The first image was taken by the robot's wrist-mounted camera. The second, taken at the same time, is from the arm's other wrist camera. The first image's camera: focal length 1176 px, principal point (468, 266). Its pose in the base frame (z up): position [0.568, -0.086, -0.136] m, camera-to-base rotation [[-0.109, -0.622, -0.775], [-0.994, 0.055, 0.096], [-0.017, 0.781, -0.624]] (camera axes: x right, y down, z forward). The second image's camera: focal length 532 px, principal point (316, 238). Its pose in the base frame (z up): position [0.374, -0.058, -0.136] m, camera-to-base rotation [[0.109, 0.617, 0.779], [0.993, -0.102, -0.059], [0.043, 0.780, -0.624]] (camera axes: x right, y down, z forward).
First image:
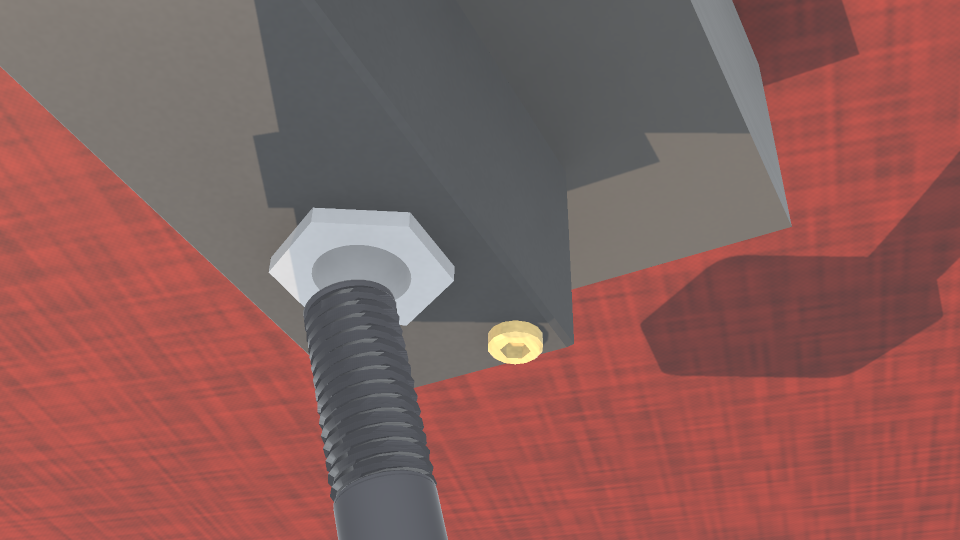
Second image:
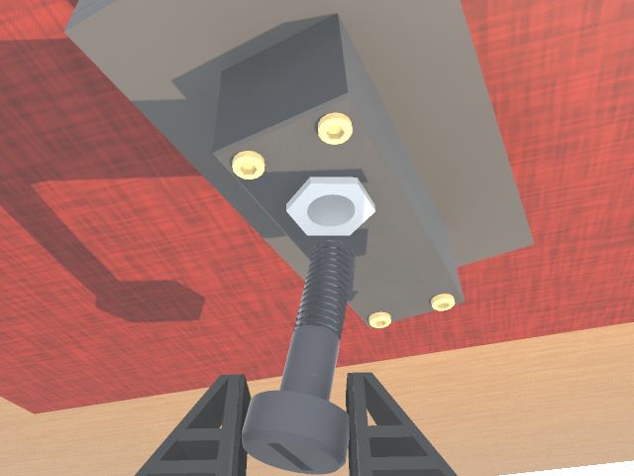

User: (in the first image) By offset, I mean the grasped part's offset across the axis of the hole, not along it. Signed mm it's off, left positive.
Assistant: 1.0 mm
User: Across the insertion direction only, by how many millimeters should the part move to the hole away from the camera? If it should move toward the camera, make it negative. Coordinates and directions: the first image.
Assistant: +5.2 mm
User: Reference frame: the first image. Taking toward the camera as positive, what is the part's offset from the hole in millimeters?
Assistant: 5.2 mm
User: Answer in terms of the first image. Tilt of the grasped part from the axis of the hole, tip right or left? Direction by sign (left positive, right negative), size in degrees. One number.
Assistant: +13
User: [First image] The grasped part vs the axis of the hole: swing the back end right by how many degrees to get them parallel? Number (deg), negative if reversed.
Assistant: -13
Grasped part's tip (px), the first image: (349, 306)
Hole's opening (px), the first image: (361, 276)
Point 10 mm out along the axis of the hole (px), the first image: (354, 350)
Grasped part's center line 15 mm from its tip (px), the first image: (372, 429)
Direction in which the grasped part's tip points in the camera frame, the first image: [-0.21, -0.77, 0.60]
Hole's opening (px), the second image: (331, 211)
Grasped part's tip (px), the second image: (334, 252)
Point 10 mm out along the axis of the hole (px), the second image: (333, 245)
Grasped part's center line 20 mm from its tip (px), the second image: (318, 328)
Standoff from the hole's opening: 8.1 mm
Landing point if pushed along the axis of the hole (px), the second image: (332, 225)
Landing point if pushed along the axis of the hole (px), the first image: (355, 246)
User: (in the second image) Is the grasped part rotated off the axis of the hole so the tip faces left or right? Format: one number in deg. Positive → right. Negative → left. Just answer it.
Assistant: +13
